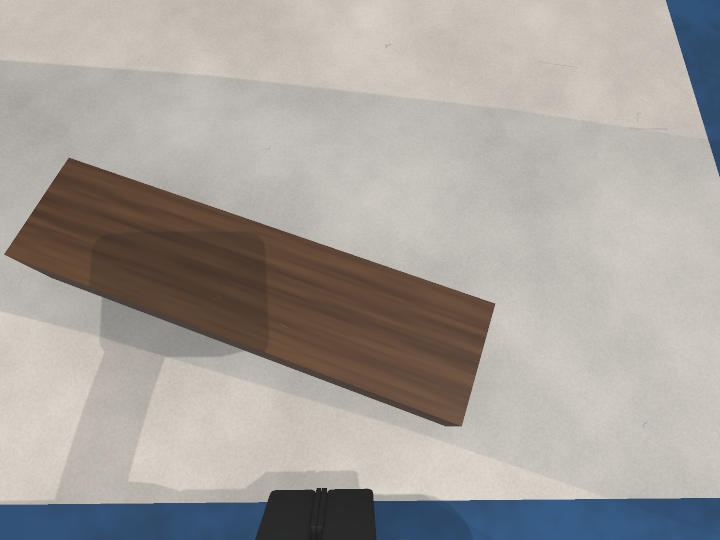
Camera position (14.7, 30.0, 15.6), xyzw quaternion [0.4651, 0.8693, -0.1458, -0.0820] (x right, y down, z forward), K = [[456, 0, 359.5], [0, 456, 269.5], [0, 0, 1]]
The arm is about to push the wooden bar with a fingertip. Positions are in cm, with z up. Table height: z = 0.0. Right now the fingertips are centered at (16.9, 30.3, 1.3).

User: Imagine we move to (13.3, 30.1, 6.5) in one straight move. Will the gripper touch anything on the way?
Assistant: No

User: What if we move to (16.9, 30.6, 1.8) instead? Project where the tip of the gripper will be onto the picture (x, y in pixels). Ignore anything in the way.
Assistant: (330, 513)

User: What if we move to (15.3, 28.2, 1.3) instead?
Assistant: (296, 410)
